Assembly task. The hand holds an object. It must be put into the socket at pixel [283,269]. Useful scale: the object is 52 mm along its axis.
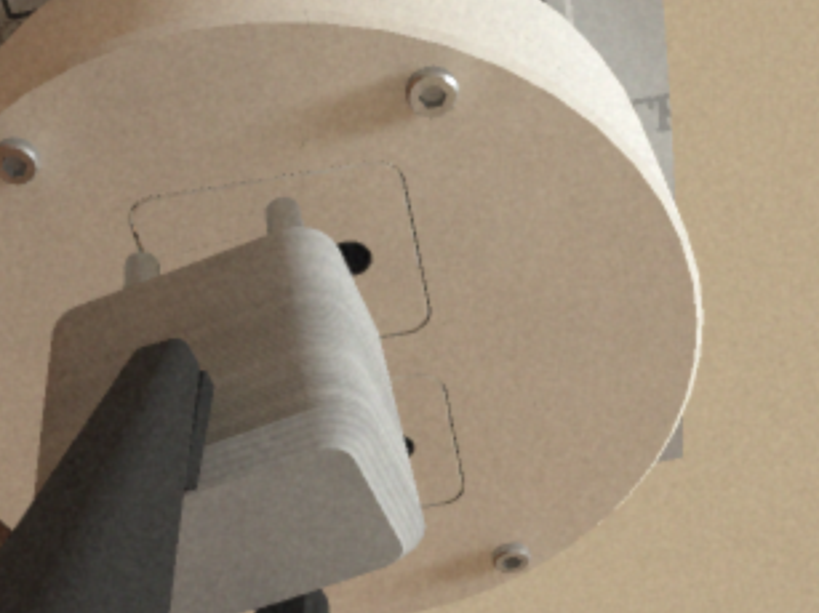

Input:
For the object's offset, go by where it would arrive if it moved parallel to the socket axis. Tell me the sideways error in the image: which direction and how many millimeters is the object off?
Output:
Left, 9.7 mm
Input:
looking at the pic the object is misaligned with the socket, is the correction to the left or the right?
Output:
to the right
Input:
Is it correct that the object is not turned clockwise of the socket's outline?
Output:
Yes
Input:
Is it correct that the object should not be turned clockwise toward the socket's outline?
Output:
No
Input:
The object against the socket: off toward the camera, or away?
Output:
toward the camera
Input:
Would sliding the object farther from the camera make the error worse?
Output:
No
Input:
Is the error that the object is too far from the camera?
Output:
No
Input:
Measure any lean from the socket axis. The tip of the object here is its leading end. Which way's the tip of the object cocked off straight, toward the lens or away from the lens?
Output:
Away
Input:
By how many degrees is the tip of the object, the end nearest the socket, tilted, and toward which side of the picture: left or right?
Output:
6.0° to the left
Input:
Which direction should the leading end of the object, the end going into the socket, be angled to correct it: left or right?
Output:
right
